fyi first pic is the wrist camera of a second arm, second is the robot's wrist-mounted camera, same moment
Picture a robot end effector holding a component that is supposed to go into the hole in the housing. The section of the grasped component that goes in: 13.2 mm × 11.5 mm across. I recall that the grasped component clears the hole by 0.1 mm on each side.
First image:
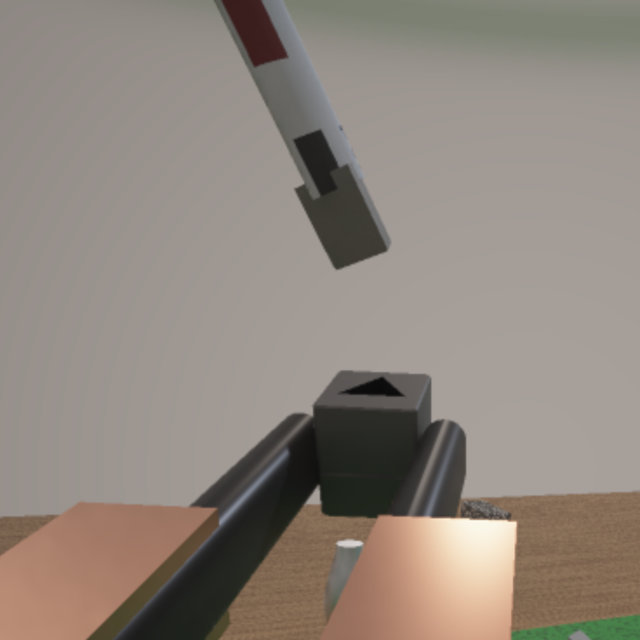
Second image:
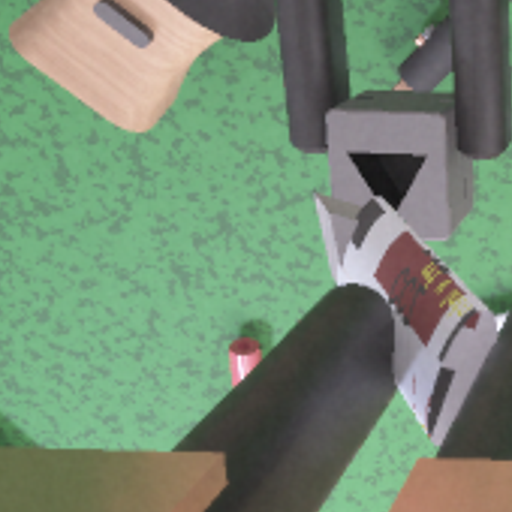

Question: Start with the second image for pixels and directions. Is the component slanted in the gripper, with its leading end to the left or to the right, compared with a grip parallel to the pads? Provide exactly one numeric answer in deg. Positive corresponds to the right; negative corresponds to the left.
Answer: -24
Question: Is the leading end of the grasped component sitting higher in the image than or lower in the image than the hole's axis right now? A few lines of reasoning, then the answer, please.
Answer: Leading end at (347, 227), hole at (388, 176)
Gap along the axis ≈ 25.9 mm
Pushed straight in, it lands at (389, 190)
Its miss has a component of 14.4 px toward the bottom of the picture
Scale that way ≈ 5.84 px/mm
Offset = 14.4 / 5.84 = 2.5 mm
=> lower
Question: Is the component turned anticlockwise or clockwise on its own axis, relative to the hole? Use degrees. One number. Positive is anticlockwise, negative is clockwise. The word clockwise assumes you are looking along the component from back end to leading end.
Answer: -22
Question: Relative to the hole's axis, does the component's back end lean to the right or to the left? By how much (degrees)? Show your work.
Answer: Leading end at (347, 227)
50 mm back along its center line: (418, 320)
If it were straight, that would be at (228, 333)
The difference has a component of 178.8 px to the right
At about 8.63 px/mm, that's 178.8 / 8.63 = 20.7 mm
Its back end leans asin(20.7 / 50) = 24° that way, so its leading end points to the left
=> 24° right
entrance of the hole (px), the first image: (375, 388)
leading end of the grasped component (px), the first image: (371, 254)
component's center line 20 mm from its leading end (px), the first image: (320, 148)
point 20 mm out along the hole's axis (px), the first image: (370, 288)
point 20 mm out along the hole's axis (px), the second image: (356, 203)
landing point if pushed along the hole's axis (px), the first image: (377, 384)
